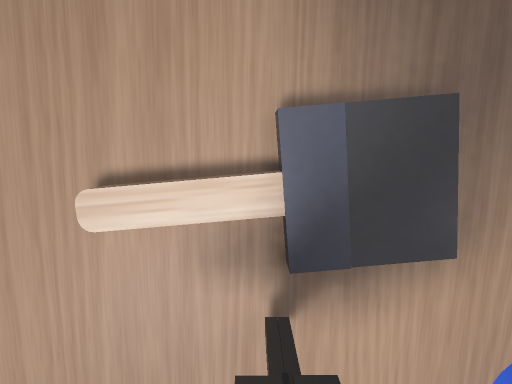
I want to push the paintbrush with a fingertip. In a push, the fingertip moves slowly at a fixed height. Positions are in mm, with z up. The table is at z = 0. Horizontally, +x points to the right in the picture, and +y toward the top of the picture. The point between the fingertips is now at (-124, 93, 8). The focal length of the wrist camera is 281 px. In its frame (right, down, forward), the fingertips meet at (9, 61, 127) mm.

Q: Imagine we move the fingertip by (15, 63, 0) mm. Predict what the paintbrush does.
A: It slides along with almost no turn.

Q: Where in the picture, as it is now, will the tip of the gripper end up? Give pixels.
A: (313, 186)

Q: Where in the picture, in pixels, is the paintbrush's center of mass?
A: (308, 189)

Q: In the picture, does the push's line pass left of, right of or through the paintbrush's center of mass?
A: Through it

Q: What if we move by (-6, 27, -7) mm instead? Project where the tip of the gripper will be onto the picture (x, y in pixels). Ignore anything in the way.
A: (262, 262)

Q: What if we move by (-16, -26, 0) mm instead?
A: (241, 378)

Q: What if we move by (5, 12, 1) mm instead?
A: (288, 300)
